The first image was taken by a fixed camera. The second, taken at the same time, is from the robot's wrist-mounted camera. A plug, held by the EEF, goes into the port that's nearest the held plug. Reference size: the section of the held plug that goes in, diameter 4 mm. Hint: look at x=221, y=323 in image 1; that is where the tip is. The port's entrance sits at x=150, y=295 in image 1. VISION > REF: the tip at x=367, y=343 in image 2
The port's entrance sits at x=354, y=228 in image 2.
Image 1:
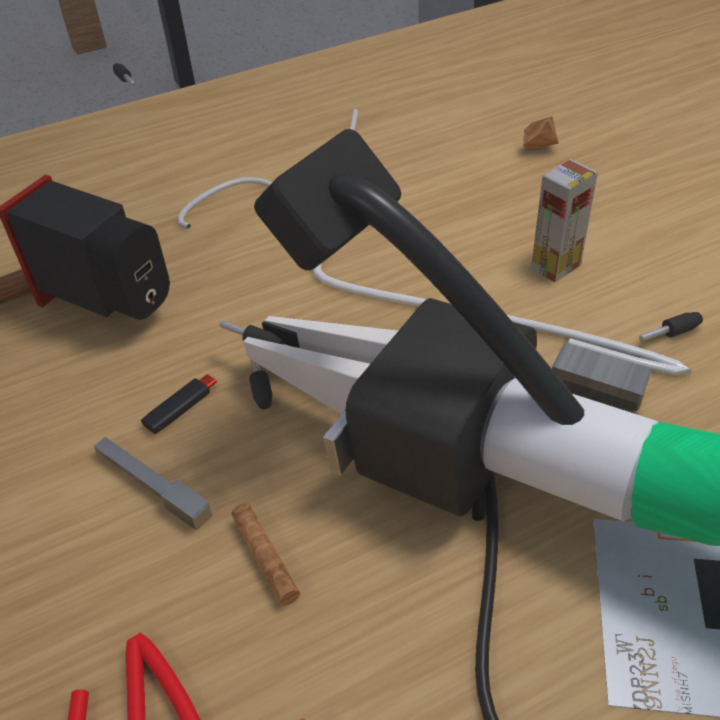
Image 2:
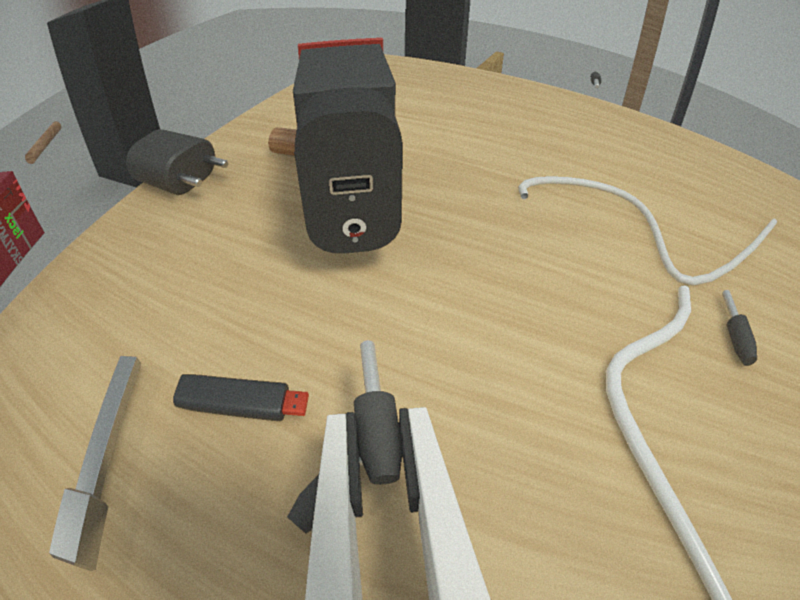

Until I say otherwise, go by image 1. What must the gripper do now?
It's lined up and straight, so guide it straight in.
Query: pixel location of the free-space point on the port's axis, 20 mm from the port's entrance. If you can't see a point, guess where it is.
x=178, y=306
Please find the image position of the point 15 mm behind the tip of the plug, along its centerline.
x=243, y=332
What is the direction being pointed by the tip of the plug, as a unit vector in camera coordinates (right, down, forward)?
[-0.87, -0.33, 0.38]
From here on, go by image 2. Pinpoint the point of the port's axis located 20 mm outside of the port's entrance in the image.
x=358, y=267
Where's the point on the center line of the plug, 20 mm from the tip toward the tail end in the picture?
x=375, y=408
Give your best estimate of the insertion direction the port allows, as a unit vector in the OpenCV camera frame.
[-0.16, -0.74, 0.65]
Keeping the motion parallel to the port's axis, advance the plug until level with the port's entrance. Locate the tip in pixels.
x=354, y=229
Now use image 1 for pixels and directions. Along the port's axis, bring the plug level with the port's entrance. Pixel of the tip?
x=151, y=296
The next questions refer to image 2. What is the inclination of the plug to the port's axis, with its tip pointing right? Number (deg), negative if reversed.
0
